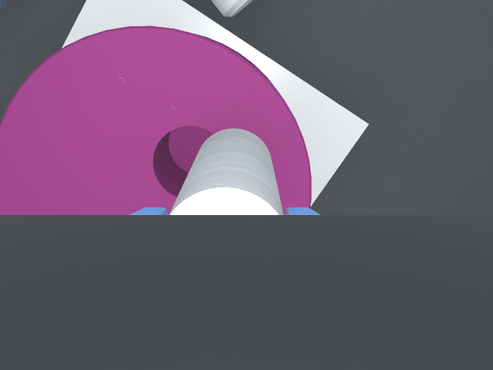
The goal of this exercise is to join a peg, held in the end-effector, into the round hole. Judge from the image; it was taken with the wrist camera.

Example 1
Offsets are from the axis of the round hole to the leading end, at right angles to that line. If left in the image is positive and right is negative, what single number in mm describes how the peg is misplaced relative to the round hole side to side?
-13.9 mm
